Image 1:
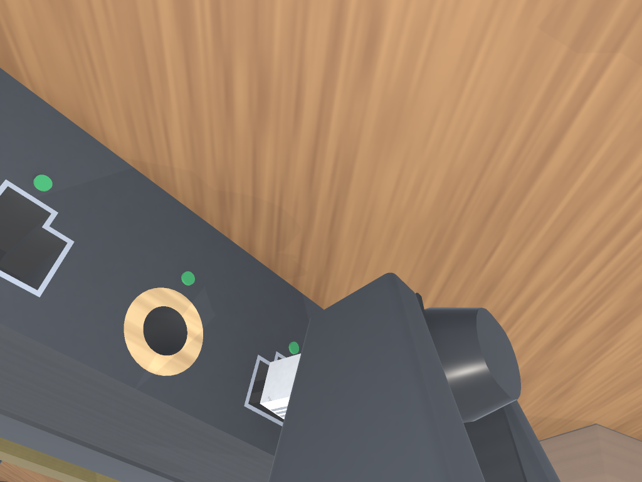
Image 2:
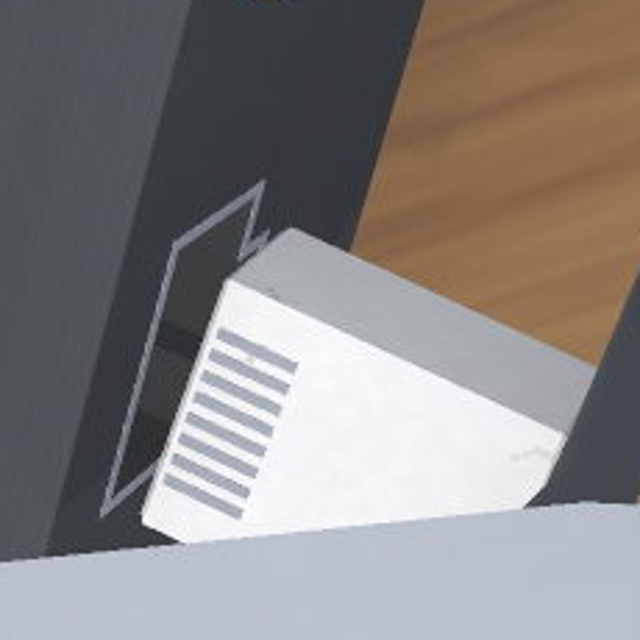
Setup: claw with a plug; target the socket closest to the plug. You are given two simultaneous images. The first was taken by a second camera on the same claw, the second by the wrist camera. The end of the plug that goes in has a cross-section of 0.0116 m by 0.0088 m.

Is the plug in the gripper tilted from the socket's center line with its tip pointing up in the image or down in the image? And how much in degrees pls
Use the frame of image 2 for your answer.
Up, 1.0°

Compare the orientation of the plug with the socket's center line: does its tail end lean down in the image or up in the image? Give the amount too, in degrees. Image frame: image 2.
Down, 1.0°

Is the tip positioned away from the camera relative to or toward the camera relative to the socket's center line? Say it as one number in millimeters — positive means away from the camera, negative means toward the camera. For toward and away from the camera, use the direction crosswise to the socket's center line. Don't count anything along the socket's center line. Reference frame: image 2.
-1

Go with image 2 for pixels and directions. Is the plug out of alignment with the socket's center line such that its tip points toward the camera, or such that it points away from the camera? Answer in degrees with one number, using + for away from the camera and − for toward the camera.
-4.6

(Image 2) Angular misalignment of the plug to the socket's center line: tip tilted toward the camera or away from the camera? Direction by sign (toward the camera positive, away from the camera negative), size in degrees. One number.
+4.6

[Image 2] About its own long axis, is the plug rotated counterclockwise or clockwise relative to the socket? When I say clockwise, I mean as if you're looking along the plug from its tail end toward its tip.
Clockwise

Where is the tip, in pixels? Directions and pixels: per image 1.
(289, 400)

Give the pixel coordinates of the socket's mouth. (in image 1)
(282, 397)

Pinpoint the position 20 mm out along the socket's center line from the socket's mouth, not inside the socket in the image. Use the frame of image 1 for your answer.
(386, 376)

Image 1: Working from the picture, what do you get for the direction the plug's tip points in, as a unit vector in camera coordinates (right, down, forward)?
[-0.78, 0.34, 0.53]

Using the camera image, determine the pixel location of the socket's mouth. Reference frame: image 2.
(183, 345)

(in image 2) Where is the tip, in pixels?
(212, 369)

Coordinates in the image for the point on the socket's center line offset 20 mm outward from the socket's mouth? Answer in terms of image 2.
(617, 538)

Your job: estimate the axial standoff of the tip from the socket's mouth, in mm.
2 mm

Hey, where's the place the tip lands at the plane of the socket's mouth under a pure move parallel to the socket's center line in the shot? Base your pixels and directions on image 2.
(175, 353)

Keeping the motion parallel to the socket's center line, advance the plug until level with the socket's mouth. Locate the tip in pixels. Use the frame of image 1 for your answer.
(281, 401)
